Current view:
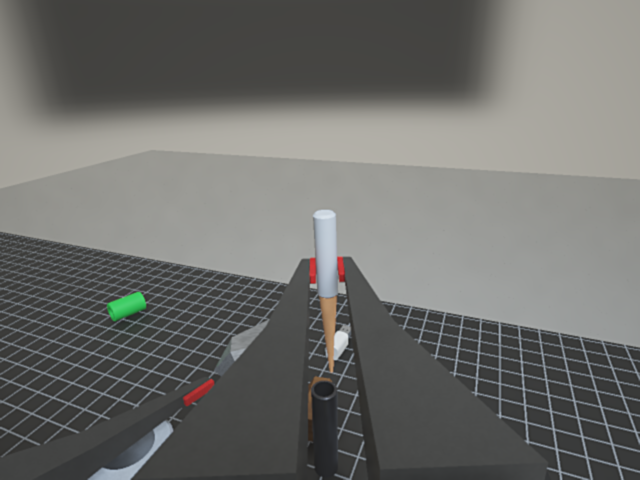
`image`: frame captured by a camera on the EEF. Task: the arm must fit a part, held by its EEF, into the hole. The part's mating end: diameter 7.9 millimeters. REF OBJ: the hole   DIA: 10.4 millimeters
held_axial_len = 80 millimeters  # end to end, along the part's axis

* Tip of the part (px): (331, 371)
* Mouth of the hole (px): (324, 389)
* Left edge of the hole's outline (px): (313, 389)
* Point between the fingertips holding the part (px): (326, 261)
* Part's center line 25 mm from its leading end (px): (329, 327)
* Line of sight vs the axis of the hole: 47°
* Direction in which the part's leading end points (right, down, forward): [0.05, 0.92, 0.38]
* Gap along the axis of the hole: 13.6 mm
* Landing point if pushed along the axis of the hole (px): (331, 393)
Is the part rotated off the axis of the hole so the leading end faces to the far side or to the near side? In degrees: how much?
1° to the near side
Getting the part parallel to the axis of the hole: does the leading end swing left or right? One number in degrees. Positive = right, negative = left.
-1
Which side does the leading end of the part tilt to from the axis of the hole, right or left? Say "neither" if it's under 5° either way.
neither
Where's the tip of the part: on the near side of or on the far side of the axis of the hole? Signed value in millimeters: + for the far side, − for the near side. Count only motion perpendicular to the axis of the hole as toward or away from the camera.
-2.9
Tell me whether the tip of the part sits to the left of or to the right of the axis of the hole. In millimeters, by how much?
3.8 mm right
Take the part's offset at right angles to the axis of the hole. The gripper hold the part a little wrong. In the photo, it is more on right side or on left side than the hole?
Right side
